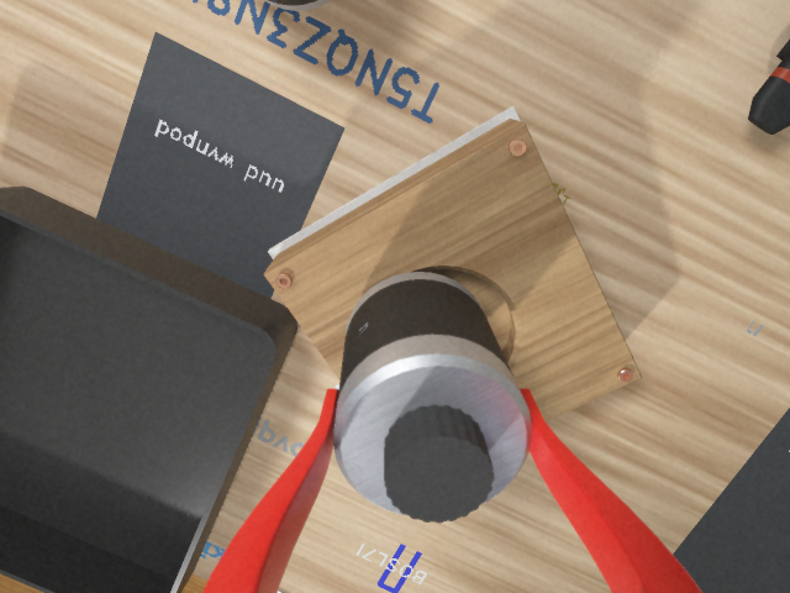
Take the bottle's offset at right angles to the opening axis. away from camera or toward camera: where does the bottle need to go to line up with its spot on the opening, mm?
away from camera, 5.7 mm
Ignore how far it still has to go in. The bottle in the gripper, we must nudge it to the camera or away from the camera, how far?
Away from the camera, 5.7 mm.
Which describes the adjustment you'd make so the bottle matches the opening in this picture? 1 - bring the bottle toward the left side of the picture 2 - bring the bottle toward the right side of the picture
2
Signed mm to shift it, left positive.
-8.6 mm
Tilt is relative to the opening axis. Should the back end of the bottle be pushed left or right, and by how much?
Left, 2°
